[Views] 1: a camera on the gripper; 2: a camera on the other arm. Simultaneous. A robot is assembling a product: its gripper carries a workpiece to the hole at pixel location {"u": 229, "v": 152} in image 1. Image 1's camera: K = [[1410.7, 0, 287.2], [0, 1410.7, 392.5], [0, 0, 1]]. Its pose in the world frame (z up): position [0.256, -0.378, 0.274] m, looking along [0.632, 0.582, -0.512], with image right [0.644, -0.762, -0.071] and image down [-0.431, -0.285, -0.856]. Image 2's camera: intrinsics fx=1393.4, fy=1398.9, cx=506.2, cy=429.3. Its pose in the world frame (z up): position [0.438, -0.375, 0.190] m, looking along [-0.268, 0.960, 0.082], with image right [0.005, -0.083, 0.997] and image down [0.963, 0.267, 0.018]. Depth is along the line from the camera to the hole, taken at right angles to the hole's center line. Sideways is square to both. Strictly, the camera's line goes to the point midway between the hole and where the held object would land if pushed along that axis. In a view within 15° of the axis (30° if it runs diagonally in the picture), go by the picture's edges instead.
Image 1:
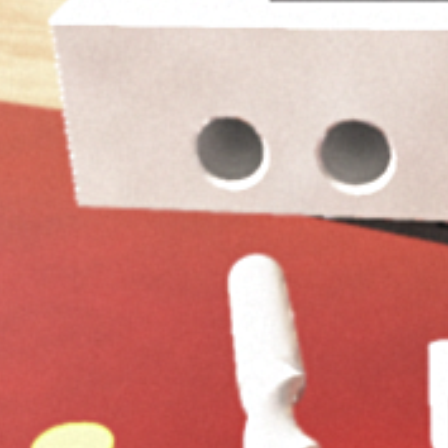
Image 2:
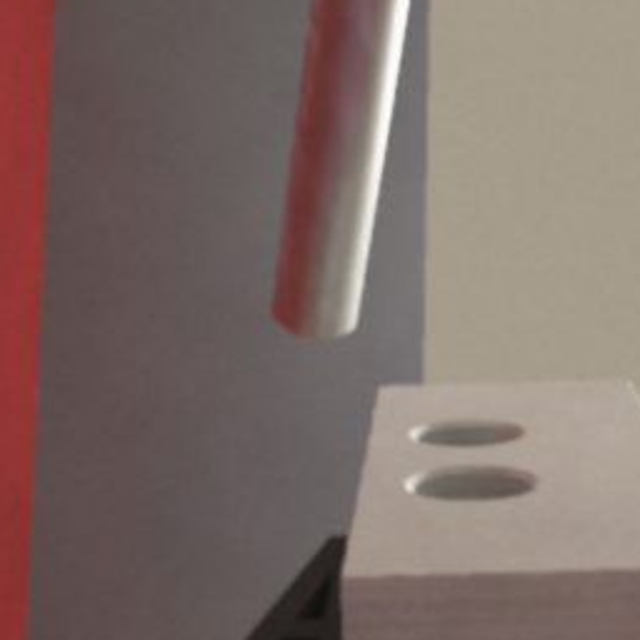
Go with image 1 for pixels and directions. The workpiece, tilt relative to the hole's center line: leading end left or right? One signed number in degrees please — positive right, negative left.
-8.5

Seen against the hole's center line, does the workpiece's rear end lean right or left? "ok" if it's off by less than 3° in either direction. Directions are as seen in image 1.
Right

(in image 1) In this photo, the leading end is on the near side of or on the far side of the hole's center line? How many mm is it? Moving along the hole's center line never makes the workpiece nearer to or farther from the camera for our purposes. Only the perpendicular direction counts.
Far side, 10.4 mm

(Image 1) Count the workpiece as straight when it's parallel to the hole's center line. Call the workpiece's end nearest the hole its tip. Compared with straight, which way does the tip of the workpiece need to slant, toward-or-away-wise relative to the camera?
Toward the camera

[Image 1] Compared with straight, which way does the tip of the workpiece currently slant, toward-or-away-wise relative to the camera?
Away from the camera

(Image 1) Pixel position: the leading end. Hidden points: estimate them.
(257, 280)

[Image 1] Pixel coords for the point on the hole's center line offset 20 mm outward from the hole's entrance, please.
(196, 212)

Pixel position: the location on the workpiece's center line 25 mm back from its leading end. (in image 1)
(265, 338)

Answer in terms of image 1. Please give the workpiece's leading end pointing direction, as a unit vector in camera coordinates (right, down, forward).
[-0.07, -0.38, 0.92]

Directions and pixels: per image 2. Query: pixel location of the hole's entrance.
(468, 432)

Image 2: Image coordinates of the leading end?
(311, 324)

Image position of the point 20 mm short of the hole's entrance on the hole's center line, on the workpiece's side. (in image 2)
(464, 234)

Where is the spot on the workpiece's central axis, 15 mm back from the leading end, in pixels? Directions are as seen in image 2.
(333, 175)

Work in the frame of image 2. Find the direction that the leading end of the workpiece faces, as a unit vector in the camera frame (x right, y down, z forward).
[-0.20, 0.86, 0.47]

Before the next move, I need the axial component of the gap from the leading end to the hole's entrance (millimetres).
12.3 mm

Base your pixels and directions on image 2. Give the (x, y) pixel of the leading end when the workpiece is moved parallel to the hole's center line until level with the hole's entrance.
(317, 450)

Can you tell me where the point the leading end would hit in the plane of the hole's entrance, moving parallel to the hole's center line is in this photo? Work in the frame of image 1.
(274, 241)
